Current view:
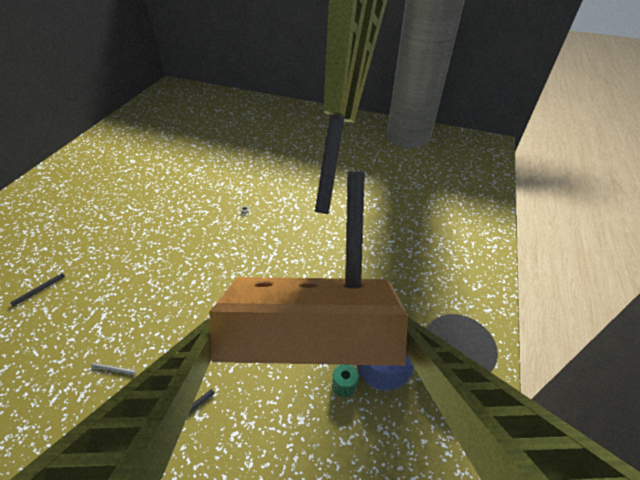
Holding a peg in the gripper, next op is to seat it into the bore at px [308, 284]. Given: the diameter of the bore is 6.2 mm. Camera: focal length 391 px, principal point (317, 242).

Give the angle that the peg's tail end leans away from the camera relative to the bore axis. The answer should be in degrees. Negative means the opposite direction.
5
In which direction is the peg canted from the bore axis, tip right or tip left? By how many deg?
9° left
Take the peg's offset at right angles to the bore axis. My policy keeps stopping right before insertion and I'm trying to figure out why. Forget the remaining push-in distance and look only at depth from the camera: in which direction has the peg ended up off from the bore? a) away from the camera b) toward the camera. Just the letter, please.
a
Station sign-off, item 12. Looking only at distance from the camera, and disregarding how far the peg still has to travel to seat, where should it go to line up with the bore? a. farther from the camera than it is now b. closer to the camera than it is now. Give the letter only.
b
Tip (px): (321, 213)
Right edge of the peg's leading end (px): (328, 214)
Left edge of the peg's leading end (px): (314, 212)
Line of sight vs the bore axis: 73°
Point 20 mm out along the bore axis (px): (308, 226)
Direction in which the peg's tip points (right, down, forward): [-0.16, 0.98, 0.11]
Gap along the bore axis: 21.9 mm
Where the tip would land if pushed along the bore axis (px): (321, 269)
